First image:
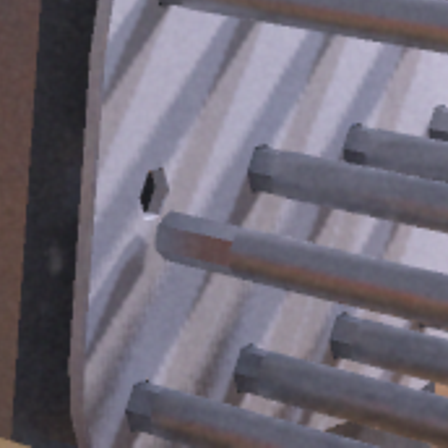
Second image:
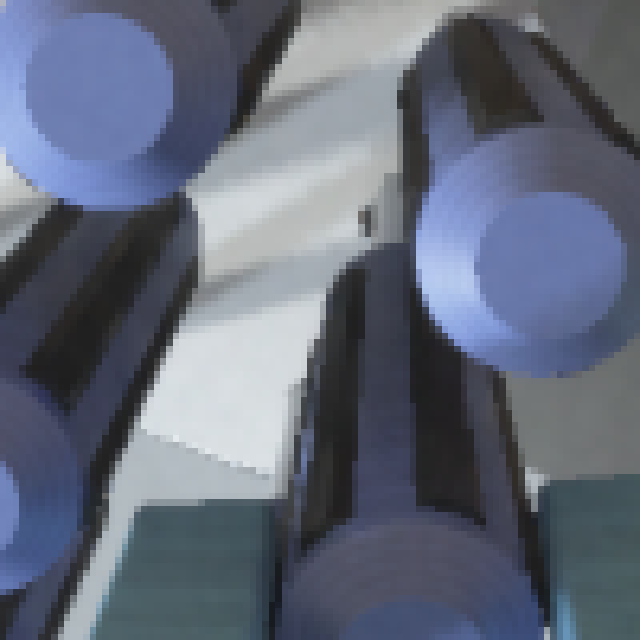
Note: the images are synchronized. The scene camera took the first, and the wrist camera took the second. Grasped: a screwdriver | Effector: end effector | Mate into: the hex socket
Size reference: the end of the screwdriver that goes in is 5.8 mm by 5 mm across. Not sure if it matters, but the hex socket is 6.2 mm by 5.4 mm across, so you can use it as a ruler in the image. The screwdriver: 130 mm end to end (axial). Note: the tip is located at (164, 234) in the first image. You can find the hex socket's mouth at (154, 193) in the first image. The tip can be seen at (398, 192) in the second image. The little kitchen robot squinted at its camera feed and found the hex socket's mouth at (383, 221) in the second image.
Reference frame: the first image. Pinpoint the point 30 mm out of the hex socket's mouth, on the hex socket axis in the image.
(395, 248)

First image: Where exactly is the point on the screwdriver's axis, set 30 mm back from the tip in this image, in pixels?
(407, 292)

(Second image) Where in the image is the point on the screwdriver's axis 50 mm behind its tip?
(400, 290)

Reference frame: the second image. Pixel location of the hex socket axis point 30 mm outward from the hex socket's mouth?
(382, 278)

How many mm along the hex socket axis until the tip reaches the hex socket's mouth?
2 mm

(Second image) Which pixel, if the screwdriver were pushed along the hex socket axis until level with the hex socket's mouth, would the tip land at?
(398, 189)

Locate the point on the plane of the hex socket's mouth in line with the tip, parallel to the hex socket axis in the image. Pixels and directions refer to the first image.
(151, 231)

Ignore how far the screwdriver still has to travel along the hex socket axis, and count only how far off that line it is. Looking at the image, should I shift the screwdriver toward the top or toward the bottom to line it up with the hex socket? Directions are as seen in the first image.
Shift it toward the top of the image.

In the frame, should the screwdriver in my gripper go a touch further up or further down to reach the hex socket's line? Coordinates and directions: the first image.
up
